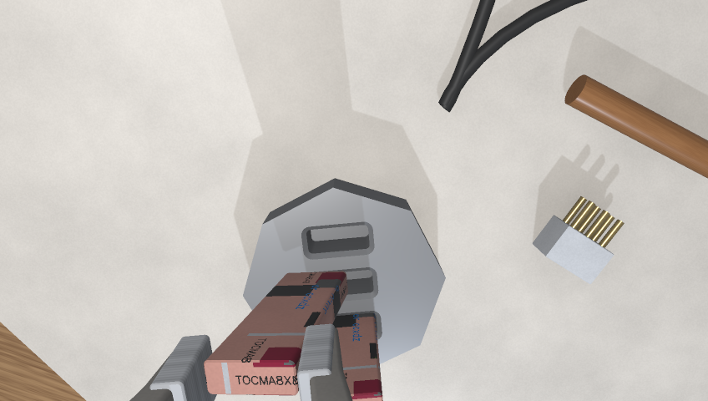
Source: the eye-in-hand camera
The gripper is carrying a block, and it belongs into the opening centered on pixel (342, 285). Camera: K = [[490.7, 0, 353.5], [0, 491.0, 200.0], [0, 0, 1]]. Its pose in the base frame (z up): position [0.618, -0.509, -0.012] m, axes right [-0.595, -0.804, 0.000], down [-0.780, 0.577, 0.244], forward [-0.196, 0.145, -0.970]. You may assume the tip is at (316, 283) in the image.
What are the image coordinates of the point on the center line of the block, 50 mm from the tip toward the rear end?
(278, 338)
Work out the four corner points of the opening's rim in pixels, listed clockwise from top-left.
(311, 276), (372, 271), (374, 294), (313, 299)
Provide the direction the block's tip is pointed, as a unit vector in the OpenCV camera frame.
[0.17, -0.18, 0.97]
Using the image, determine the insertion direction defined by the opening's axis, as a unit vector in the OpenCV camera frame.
[0.00, -0.24, 0.97]
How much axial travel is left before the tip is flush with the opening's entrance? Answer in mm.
11.1 mm
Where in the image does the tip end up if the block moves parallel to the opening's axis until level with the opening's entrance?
(318, 273)
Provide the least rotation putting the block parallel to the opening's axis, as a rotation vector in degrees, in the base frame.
[6, -9, 0]
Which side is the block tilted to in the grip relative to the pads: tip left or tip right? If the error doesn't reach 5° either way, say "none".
Right
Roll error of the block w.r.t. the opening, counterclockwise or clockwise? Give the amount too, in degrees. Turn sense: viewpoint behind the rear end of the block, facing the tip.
0°
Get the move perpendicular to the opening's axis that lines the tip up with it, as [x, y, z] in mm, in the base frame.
[-11.0, -4.9, 0.0]
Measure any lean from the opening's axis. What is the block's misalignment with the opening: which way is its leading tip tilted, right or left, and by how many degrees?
Right, 10 degrees
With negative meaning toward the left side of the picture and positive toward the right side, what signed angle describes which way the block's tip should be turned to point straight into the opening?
-10°
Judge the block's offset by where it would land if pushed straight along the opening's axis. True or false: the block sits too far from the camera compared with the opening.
False
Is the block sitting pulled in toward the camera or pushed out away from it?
Pulled in toward the camera, 4.6 mm.
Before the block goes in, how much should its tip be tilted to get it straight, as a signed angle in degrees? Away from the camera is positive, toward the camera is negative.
-2°
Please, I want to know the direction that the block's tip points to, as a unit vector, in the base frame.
[-0.15, -0.10, -0.98]
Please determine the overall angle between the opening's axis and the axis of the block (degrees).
10°
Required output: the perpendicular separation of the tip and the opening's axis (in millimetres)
12.0 mm
